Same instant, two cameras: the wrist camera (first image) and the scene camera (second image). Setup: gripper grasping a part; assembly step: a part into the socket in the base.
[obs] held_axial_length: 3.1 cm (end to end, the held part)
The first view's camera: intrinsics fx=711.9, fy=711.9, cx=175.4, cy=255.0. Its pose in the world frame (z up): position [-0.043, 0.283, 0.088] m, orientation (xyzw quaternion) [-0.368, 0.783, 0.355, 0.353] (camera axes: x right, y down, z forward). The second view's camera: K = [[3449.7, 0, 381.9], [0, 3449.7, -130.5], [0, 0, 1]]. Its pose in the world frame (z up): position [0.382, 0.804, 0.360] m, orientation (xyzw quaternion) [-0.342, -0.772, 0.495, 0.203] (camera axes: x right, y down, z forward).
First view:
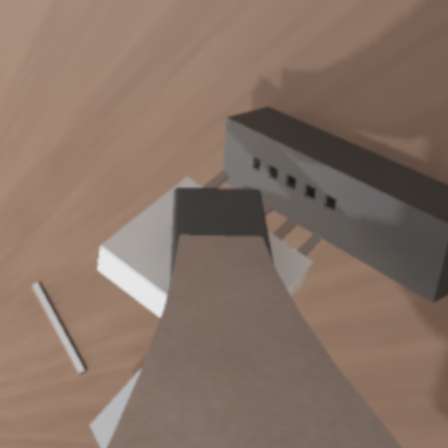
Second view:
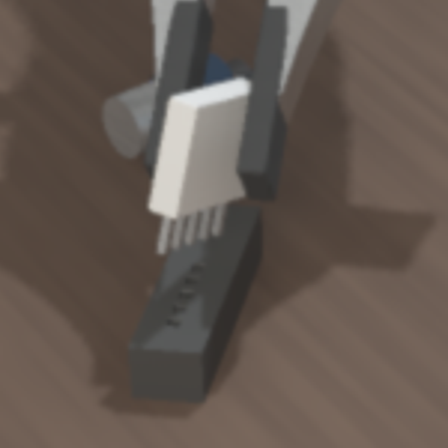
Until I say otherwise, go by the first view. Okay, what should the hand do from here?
Tilt the part's tail end 17° toward the top of the picture and 7° away from the viewer, pivoting on its leading end. Turn it 19° anticlockwise, as seen from its tail end. Move the part 3 mm toward the top of the picture and 3 mm away from the viewer. Then push it straight in.
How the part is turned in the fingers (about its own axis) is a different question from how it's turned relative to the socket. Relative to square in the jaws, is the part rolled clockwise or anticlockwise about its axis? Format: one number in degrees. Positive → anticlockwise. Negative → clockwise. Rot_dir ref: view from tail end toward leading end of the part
-18
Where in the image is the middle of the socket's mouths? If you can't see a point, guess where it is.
x=290, y=182
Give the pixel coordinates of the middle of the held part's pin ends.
x=270, y=204
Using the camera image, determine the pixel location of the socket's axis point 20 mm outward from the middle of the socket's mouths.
x=206, y=210
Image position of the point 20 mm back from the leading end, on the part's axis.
x=204, y=266
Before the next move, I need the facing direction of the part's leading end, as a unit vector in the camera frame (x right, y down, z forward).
[0.62, -0.54, 0.57]
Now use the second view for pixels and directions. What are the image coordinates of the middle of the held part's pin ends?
x=189, y=243
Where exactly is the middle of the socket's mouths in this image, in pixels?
x=186, y=294
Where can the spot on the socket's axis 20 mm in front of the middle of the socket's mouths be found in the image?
x=180, y=205
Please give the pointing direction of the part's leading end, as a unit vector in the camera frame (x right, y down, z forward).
[-0.19, 0.96, 0.19]
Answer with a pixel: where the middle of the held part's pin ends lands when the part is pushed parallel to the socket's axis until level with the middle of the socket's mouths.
x=192, y=282
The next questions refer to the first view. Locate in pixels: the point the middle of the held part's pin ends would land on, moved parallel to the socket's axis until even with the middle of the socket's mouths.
x=306, y=192
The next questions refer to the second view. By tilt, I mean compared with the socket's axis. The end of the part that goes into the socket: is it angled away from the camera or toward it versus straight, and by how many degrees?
Toward the camera, 13°
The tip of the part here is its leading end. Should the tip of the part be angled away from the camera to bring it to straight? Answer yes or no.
yes
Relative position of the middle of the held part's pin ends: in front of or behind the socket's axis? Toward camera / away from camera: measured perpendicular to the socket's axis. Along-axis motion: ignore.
behind
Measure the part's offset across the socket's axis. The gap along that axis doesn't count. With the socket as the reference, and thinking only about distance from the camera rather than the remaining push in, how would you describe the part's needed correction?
Closer to the camera
